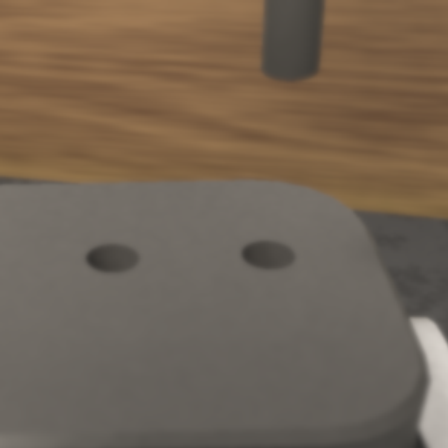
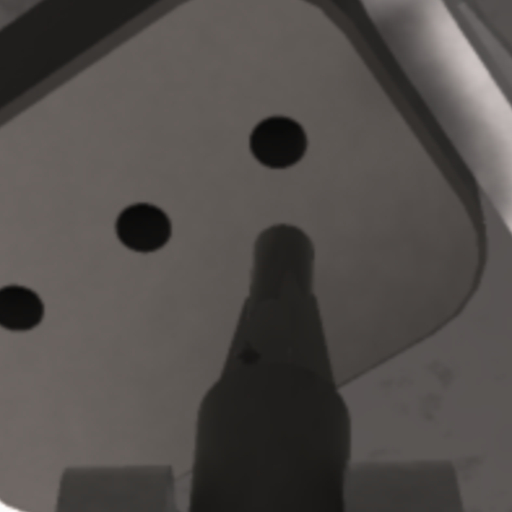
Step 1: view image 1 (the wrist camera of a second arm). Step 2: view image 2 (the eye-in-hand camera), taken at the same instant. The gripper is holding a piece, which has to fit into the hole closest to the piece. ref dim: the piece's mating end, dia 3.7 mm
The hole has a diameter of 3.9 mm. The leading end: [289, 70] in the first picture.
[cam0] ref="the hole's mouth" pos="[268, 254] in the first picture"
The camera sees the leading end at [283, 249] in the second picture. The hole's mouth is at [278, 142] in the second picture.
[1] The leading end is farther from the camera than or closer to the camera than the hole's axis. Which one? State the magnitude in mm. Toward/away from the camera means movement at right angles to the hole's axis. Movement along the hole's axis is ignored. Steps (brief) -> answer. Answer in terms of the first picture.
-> The first picture: leading end at [289, 70], hole at [268, 254]
The second picture: leading end at [283, 249], hole at [278, 142]
Let g be the gap along the axis, d the offset away from the first picture's camera, and s the offset to the right in the first picture
s ≈ 0.0 mm
In the first picture it looks 11.9 mm out along the axis: 0.85 g + 0.53 d = 11.9
In the second picture it looks 6.4 mm out along the axis: 0.46 g - 0.84 d - 0.31 s = 6.4
Solving: g = 14.0 mm, d = 0.0 mm
Answer: 0.0 mm
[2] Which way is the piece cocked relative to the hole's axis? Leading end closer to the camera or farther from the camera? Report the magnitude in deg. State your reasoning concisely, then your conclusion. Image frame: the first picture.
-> If it were straight, the piece would be seen about 68° from end-on
It's seen about 69° from end-on
Its back end leans 69 - 68 = 1° farther from the camera, so its leading end points closer to the camera
Answer: 1° closer
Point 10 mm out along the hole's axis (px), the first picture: [282, 128]
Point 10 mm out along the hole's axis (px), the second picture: [281, 217]
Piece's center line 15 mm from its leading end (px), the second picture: [275, 390]
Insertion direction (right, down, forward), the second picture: [-0.05, -0.65, 0.76]
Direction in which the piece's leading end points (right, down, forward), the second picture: [0.00, -0.64, 0.77]
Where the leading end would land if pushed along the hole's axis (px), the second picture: [278, 142]
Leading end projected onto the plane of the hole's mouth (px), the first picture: [268, 254]
